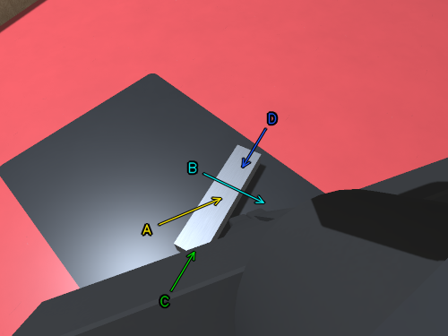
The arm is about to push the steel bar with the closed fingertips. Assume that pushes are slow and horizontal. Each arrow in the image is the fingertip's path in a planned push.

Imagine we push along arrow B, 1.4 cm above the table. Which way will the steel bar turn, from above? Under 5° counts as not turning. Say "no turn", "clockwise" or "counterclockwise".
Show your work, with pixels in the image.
The push goes from (203, 173) to (263, 202).
In the image, it goes mostly right.
The center of mass is at (221, 199).
The push's line passes above the center of mass.
Pushing right, above the center of mass, turns it clockwise.
Answer: clockwise
